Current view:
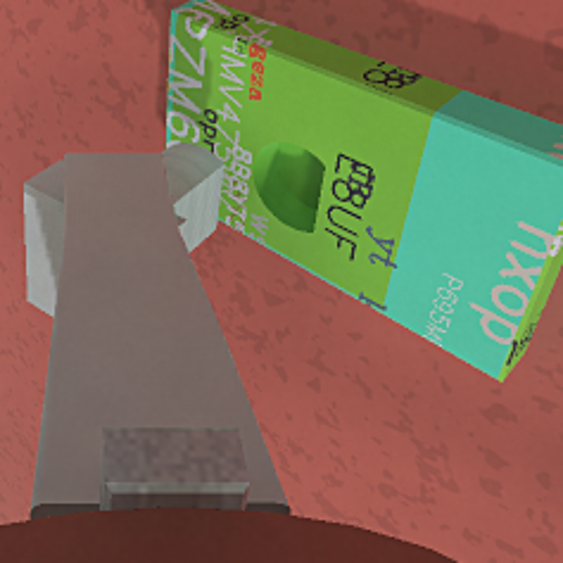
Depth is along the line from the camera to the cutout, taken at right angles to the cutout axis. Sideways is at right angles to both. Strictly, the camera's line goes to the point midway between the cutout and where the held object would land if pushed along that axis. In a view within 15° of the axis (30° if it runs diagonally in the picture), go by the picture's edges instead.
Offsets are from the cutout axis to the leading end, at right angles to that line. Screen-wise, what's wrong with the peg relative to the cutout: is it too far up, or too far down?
It's too far up on the screen.
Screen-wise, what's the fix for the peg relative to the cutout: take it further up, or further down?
Take it further down on the screen.
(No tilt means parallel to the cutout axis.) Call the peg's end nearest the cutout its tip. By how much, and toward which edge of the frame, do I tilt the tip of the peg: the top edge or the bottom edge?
4° toward the bottom edge
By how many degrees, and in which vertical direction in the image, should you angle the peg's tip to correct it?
4° down
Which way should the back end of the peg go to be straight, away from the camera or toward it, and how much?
Away from the camera, 6 degrees.
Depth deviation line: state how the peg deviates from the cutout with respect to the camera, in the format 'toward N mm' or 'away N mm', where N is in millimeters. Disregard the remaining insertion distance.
away 11.4 mm
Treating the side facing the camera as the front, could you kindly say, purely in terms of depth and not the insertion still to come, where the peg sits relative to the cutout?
Behind it
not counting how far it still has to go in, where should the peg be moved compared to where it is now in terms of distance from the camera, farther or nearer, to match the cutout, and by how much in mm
nearer, 11.4 mm
